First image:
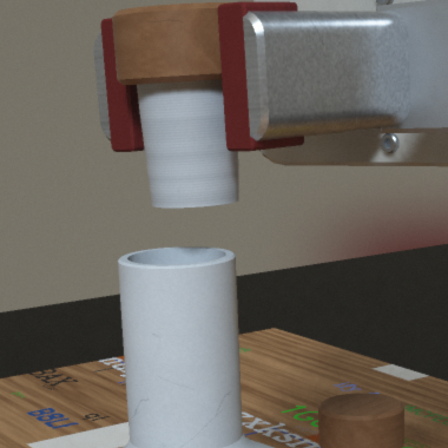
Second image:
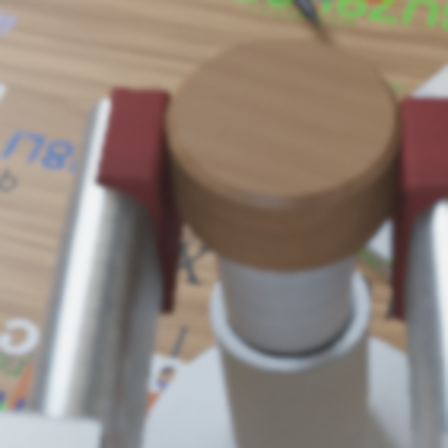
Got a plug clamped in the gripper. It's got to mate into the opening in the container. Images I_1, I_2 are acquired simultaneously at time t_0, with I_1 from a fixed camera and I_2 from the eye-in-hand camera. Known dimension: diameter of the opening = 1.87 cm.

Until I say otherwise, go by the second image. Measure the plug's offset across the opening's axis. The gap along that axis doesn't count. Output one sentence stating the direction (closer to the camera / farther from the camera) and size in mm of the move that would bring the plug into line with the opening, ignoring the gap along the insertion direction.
Move it 5 mm farther from the camera.

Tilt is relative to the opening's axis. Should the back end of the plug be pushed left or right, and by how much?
Left, 2°

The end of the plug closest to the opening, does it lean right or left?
It leans left.

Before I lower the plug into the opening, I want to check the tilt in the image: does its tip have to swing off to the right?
Yes
